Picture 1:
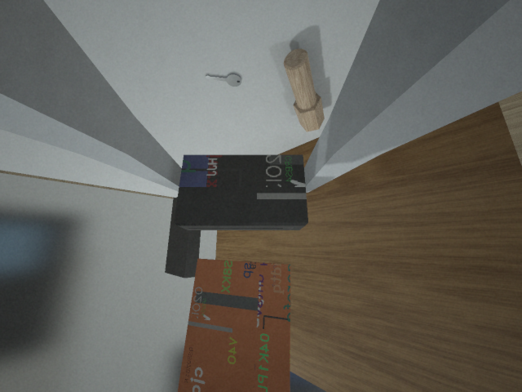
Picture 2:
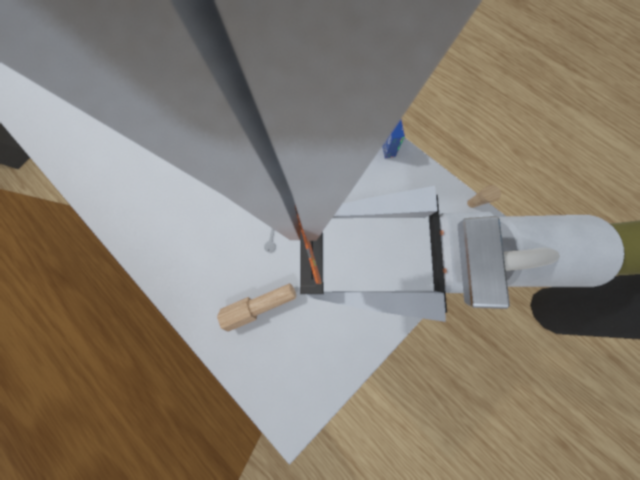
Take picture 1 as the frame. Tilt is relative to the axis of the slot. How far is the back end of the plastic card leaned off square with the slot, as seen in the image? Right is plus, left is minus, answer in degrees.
-3.2°
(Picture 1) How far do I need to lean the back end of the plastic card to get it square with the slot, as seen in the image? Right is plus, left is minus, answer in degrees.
3.2°
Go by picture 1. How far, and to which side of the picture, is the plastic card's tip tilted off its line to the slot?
3.2° to the right
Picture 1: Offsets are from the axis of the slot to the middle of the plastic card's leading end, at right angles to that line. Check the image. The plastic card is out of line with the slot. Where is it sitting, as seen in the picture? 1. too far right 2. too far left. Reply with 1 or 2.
1
